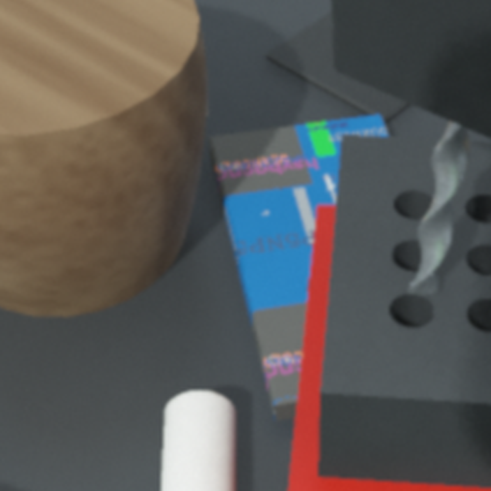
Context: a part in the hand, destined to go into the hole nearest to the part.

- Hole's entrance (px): [412, 310]
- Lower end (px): [423, 289]
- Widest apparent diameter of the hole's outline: 46 px
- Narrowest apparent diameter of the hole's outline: 34 px
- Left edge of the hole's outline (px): [389, 308]
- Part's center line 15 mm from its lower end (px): [446, 179]
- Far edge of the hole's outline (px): [413, 294]
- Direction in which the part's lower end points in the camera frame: [-0.10, 0.76, 0.65]
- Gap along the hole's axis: 1.5 mm
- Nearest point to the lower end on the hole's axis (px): [412, 301]
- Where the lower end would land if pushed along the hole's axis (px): [422, 299]
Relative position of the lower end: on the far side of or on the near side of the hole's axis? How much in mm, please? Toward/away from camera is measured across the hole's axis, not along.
Far side, 1.9 mm
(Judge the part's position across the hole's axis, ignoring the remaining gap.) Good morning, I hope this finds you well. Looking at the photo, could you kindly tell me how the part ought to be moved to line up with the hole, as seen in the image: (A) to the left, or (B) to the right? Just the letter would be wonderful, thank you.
A
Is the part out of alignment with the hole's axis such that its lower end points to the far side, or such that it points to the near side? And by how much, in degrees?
Near side, 7.1°
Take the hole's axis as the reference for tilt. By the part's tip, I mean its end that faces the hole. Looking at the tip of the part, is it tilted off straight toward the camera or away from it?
Toward
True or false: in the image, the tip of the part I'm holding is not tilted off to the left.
False
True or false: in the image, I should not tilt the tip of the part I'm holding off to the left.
True
